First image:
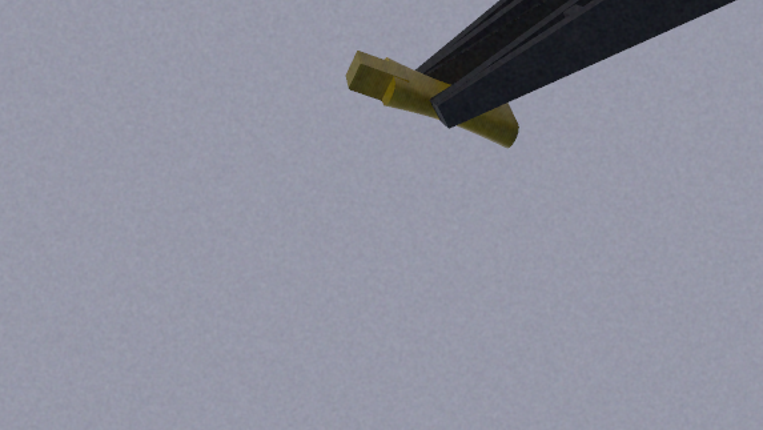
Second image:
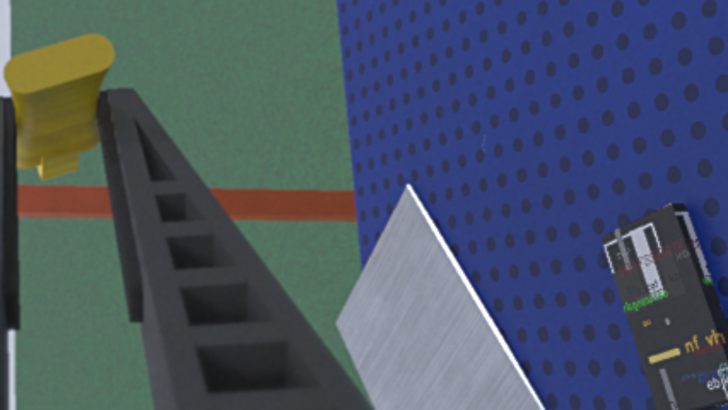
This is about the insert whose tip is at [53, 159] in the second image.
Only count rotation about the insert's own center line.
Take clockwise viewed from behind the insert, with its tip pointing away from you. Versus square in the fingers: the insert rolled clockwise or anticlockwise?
Anticlockwise
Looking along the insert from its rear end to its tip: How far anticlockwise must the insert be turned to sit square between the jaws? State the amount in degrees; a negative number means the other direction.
-15
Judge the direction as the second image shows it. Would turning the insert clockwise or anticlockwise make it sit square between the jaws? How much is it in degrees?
Clockwise, 15°
